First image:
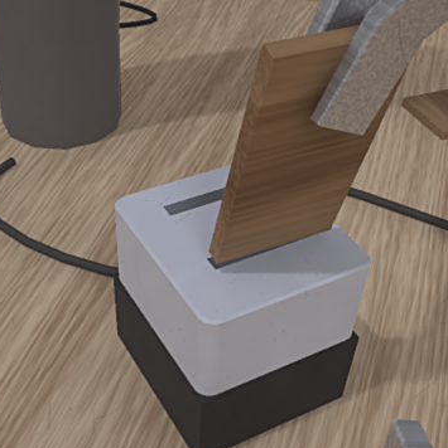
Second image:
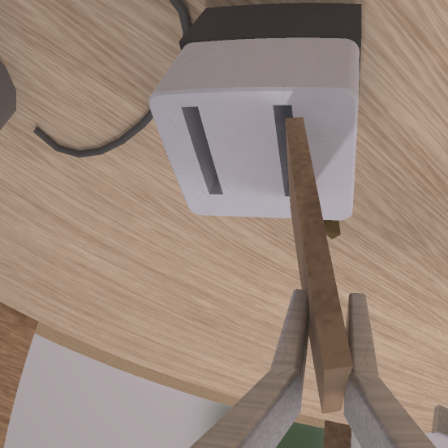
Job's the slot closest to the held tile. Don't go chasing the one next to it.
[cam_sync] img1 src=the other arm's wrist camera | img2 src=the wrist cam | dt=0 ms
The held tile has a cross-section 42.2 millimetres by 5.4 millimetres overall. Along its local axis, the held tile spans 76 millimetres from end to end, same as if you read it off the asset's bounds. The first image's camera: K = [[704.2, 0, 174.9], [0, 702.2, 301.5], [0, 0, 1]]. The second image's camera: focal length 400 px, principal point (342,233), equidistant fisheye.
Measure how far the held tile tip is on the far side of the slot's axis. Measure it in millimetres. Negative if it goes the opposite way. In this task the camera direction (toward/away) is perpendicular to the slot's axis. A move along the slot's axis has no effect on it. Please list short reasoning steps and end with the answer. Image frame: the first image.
The first image: tip at (270,240), slot at (267,244)
The second image: tip at (295,167), slot at (287,155)
Let g be the gap along the axis, d the offset away from the first image's camera, and s the offset to the right in the first image
s ≈ 1.0 mm
In the first image it looks 1.4 mm out along the axis: 0.77 g + 0.64 d = 1.4
In the second image it looks 3.5 mm across the axis (right is positive): -0.91 d + 0.42 s = 3.5
Solving: g = 4.6 mm, d = -3.4 mm
So: -3.4
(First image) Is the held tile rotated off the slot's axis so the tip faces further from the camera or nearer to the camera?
Further
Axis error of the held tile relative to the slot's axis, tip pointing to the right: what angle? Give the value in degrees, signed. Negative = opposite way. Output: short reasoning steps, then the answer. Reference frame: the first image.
Tip at (270,240)
50 mm back along its center line: (315,121)
If it were straight, that would be at (290,98)
The difference has a component of 27.1 px to the right
At about 3.81 px/mm, that's 27.1 / 3.81 = 7.1 mm
Its rear end leans asin(7.1 / 50) = 8° that way, so its tip points to the left
So: -8
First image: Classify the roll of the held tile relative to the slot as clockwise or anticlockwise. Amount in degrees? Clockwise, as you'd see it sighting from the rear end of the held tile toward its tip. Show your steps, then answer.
Across its tip, its midline runs from (212,257) to (326,224)
Matched to the slot, that would run from (213,260) to (324,222)
So it's rolled about 2° clockwise
So: 2° clockwise
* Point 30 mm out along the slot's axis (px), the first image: (277,167)
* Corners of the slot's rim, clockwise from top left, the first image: (206,258), (315,221), (325,230), (215,269)
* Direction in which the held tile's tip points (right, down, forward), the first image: [-0.12, 0.55, 0.82]
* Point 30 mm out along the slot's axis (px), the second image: (274,224)
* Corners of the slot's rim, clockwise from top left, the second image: (272,104), (291,104), (300,196), (284,196)
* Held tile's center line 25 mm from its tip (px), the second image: (304,225)
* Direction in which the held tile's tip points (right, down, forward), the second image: [-0.18, -0.79, 0.58]
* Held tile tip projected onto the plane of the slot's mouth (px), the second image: (297,158)
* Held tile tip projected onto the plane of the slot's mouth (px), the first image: (269,251)
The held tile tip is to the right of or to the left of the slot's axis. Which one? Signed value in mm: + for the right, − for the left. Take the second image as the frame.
3.4
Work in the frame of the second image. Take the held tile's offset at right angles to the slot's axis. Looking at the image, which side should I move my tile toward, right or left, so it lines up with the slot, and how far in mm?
Left, 3.4 mm
